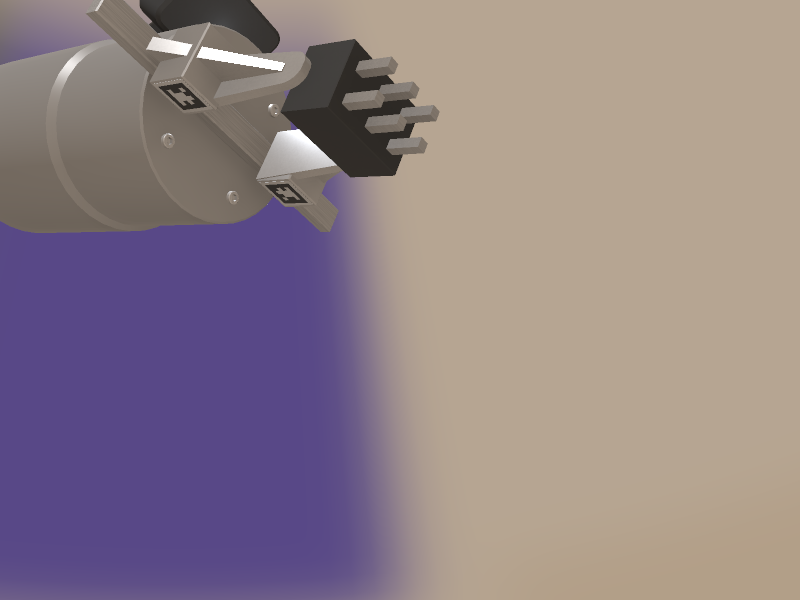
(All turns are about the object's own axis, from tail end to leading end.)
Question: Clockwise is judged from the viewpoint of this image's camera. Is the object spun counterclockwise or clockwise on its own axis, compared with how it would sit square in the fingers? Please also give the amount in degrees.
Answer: 2.6 degrees counterclockwise
